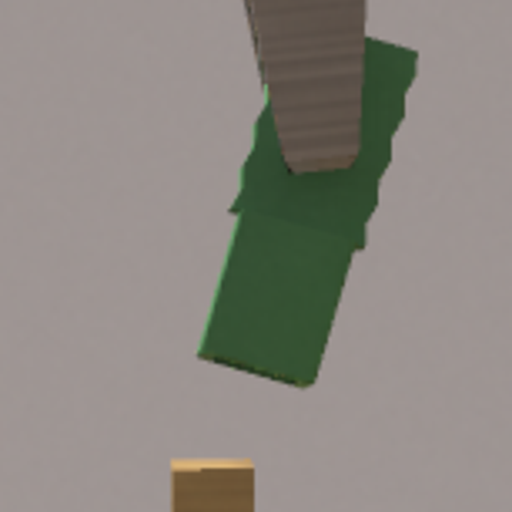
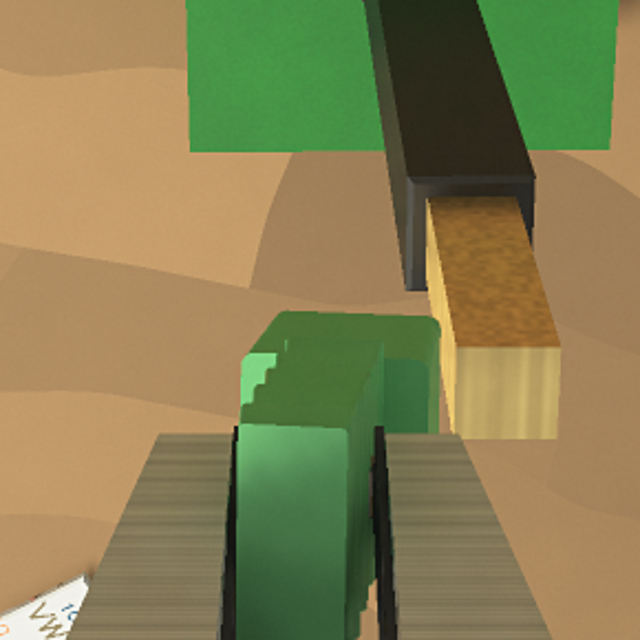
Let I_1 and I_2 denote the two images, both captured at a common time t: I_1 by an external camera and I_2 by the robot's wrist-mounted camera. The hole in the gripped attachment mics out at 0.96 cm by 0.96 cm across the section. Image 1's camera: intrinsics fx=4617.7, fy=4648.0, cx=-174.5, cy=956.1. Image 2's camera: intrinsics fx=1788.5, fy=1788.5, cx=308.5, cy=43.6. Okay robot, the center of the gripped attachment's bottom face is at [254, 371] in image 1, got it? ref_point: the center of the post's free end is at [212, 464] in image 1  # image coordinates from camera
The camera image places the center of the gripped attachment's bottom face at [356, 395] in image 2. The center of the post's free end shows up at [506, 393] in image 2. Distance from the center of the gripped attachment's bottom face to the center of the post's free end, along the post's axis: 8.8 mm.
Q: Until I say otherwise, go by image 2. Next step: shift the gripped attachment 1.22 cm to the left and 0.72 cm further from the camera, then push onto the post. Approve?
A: No. That move goes the wrong way. Tilt the gripped attachment's rear end 5° to the right and 18° further from the camera, pivoting on its leading end. Move the gripped attachment 1.22 cm to the right and 0.72 cm further from the camera. Then push it straight on.

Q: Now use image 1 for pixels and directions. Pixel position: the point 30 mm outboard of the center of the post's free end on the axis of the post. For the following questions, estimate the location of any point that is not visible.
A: [210, 186]

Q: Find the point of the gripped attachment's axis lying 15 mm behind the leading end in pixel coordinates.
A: [292, 240]

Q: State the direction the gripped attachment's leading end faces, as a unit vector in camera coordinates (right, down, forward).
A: [-0.28, 0.96, 0.09]

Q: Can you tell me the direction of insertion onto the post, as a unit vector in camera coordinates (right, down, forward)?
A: [0.02, 0.98, 0.22]

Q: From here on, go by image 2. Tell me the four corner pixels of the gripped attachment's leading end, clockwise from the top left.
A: [274, 309], [441, 315], [438, 482], [272, 474]

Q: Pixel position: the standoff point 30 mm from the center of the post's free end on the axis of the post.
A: [559, 619]

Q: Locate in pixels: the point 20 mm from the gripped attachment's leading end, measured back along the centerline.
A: [327, 463]

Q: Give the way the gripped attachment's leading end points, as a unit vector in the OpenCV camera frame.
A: [0.12, -0.04, 0.99]

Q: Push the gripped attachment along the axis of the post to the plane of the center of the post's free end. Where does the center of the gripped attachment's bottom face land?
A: [351, 341]

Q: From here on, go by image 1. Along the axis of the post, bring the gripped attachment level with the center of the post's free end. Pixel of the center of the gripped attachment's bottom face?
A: [254, 449]
